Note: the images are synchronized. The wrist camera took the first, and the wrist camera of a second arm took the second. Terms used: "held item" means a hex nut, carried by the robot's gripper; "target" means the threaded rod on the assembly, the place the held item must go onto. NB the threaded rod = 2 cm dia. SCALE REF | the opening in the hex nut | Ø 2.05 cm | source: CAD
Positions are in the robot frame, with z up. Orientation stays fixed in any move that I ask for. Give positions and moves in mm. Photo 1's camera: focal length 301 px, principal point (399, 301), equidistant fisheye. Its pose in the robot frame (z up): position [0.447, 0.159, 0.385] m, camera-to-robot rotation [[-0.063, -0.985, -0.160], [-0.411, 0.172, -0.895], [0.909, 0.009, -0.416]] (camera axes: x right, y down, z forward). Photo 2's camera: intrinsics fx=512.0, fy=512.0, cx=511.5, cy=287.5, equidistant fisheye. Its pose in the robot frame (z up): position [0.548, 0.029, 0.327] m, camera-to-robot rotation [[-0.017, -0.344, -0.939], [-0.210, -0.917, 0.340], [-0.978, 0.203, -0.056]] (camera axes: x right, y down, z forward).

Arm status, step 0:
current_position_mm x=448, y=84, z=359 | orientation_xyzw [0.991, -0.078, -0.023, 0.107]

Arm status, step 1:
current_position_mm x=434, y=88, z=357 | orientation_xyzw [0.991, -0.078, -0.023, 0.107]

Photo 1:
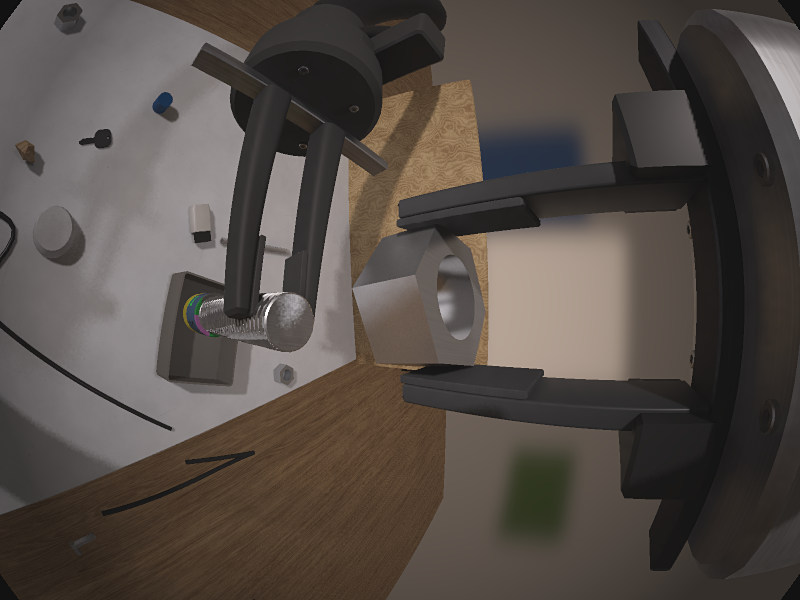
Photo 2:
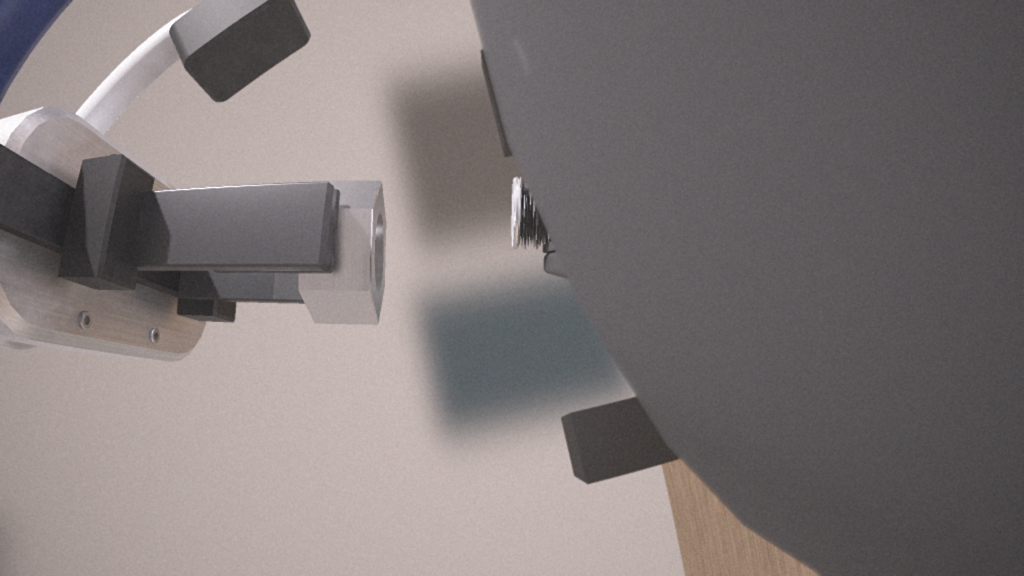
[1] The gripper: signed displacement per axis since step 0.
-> x=-14, y=4, z=-2
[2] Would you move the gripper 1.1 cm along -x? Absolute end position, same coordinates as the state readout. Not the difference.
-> x=423, y=88, z=357
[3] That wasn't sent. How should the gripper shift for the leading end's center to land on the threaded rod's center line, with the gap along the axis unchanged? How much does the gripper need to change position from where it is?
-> x=-3, y=13, z=-3
